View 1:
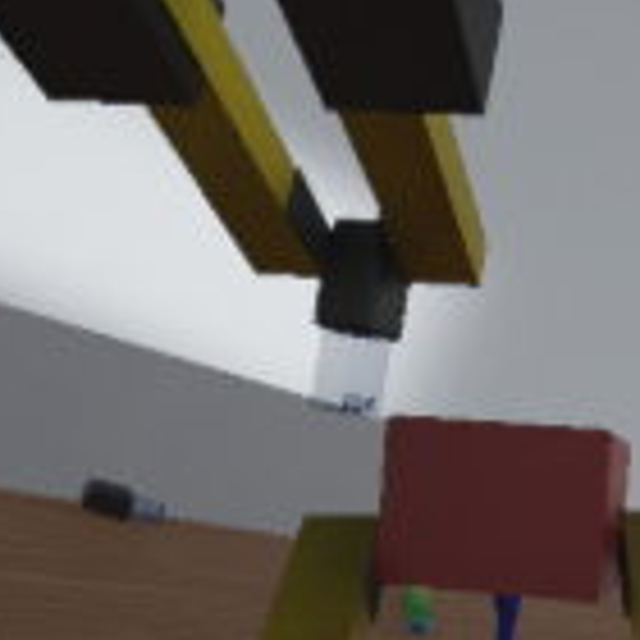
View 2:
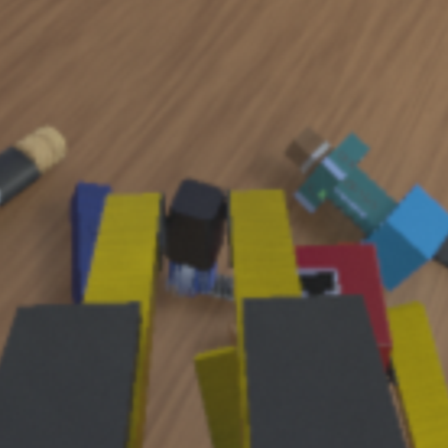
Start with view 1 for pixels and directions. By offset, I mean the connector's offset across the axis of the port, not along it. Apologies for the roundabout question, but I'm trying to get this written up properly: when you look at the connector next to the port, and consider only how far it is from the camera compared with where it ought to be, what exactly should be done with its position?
Move it closer to the camera
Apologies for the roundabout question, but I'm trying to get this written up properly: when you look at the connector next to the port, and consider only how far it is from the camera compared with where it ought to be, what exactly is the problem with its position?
It's too far from the camera
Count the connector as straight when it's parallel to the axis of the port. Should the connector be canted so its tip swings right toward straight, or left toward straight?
Right
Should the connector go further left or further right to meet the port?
right
